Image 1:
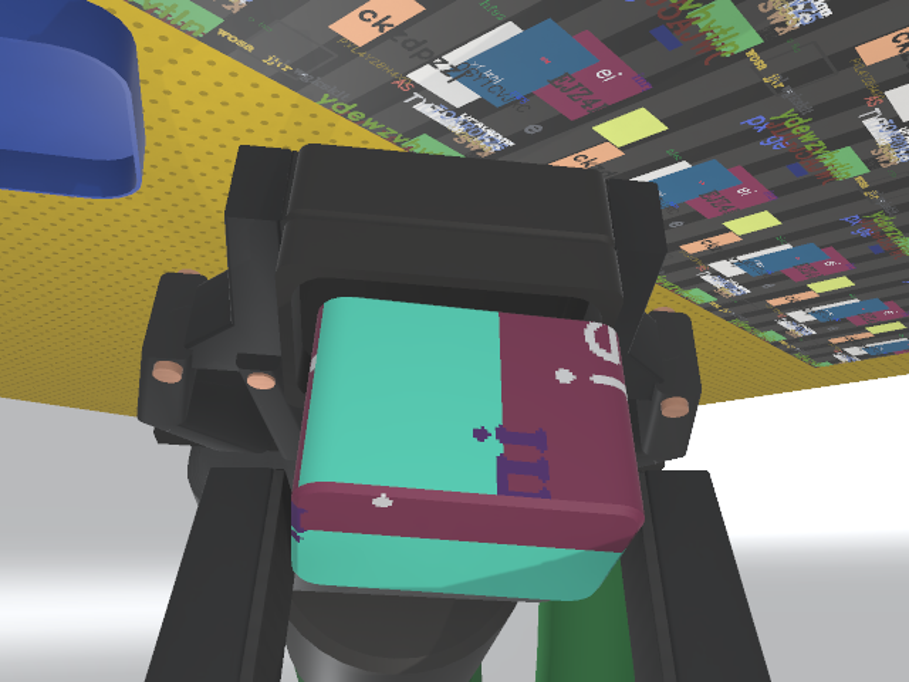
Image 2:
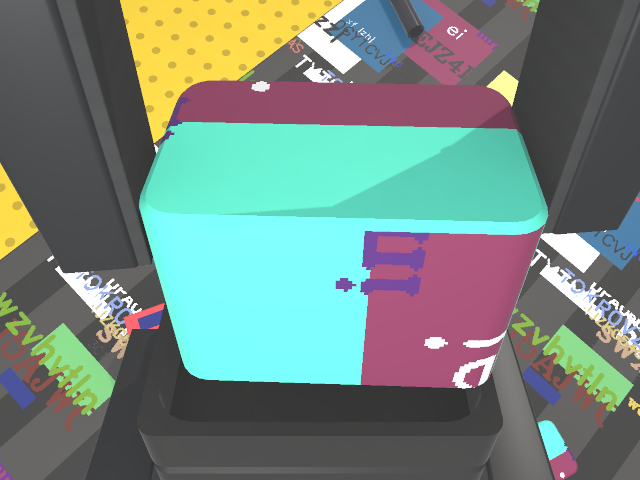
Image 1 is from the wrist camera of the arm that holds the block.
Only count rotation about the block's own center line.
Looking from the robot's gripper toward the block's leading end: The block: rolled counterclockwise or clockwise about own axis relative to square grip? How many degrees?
clockwise, 8°

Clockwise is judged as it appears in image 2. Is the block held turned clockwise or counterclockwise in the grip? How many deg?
clockwise, 8°

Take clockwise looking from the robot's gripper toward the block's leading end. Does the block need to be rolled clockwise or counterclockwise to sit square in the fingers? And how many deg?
counterclockwise, 8°

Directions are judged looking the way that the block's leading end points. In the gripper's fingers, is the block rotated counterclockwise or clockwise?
clockwise

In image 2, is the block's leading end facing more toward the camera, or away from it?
away
